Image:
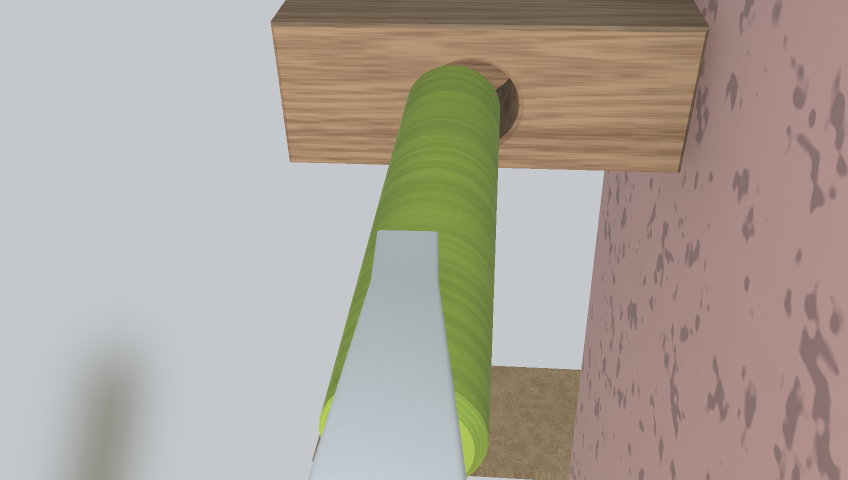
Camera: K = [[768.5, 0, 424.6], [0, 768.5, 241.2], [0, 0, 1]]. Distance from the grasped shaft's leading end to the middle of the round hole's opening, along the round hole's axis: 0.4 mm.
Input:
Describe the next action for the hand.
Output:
Shift the grasped shaft 5.1 mm to the right. Then push it straight in.
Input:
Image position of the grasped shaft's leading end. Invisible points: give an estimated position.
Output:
(453, 106)
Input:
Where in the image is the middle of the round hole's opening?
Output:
(471, 107)
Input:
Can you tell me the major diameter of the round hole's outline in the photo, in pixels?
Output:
94
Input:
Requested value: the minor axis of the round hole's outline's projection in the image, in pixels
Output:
85
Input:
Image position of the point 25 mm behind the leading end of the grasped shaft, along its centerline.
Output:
(446, 149)
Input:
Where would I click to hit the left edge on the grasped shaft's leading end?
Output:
(414, 103)
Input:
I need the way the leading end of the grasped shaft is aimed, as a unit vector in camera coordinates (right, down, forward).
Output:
[0.09, -0.57, 0.82]
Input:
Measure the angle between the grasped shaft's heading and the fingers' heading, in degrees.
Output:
5
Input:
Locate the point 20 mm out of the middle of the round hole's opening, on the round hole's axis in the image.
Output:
(469, 141)
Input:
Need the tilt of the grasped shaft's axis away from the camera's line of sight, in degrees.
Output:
25
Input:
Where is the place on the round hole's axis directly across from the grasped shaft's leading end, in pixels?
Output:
(471, 107)
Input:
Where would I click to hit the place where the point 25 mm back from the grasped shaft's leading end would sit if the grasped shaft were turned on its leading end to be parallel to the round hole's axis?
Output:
(448, 151)
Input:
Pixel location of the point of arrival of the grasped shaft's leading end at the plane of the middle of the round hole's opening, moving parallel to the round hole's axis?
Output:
(453, 106)
